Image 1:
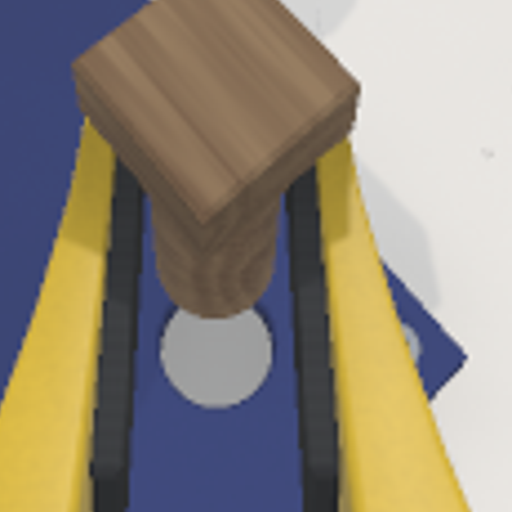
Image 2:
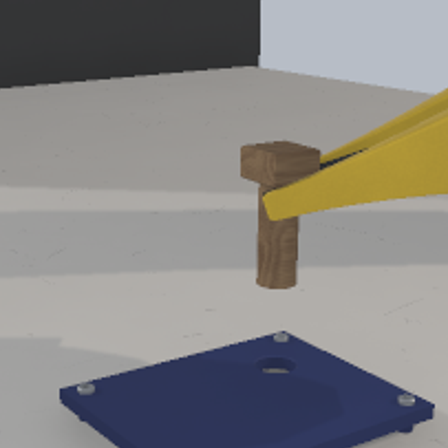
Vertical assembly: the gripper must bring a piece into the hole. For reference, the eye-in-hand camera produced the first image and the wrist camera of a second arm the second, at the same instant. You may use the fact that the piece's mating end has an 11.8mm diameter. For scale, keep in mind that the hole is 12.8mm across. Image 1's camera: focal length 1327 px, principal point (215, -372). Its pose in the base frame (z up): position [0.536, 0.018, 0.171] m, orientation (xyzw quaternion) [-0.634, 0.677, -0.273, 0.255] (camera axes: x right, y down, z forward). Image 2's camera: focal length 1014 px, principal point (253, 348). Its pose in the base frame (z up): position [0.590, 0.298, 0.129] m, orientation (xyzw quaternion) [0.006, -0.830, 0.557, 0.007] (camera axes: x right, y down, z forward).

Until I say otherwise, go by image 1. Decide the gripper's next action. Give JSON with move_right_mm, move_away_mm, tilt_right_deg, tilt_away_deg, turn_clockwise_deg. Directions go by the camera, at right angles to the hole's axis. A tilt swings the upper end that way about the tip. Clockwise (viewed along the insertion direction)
{"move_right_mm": 0.2, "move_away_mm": -0.4, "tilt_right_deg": 0, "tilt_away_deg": 0, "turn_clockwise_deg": 0}
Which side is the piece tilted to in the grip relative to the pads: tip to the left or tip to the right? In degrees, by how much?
left, 0.1°
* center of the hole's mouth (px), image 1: (216, 341)
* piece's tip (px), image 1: (215, 254)
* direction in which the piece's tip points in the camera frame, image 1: [0.00, 0.69, 0.72]
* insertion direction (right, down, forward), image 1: [0.00, 0.69, 0.72]
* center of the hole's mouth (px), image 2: (275, 364)
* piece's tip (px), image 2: (276, 282)
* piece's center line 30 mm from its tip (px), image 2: (279, 182)
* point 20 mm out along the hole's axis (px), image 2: (277, 301)
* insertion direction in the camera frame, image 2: [-0.02, 0.93, 0.38]
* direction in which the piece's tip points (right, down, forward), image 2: [-0.02, 0.93, 0.38]
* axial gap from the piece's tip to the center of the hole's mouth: 26 mm
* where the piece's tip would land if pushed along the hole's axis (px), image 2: (274, 364)
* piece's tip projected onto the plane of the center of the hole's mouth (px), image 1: (215, 337)
